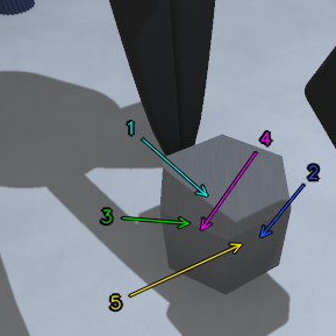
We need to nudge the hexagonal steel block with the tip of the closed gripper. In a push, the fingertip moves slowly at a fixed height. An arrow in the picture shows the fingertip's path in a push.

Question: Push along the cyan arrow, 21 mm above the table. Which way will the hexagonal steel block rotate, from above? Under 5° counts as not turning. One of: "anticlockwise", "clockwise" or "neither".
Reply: neither
